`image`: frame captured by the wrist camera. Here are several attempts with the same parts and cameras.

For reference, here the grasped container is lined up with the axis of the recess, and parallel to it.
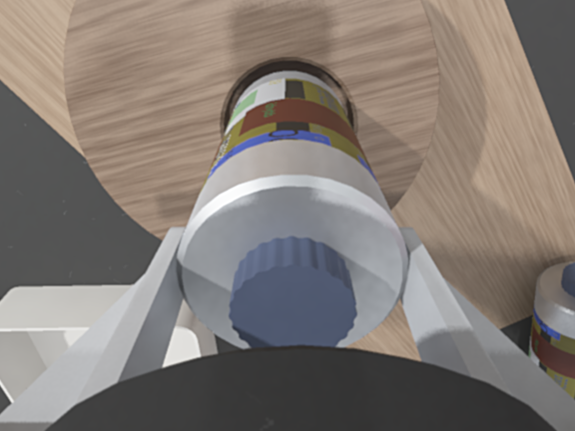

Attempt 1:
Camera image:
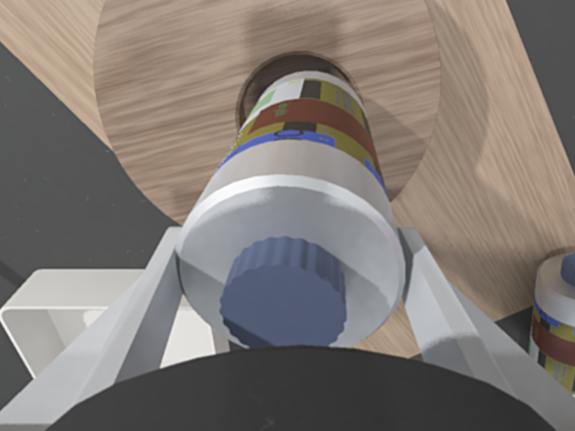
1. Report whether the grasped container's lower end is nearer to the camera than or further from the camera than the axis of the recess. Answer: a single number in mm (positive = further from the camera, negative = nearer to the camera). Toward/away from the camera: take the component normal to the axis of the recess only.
0
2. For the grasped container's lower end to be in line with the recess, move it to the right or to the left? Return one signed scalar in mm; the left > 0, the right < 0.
5

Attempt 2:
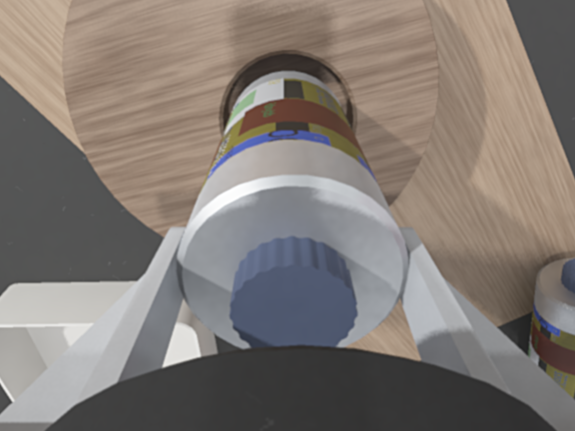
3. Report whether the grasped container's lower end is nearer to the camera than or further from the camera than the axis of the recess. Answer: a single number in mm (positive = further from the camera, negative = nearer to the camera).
3
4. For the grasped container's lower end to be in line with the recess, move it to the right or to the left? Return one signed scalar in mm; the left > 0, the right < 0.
0
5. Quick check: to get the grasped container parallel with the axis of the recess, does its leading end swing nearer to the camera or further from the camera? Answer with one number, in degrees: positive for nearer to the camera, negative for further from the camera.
0
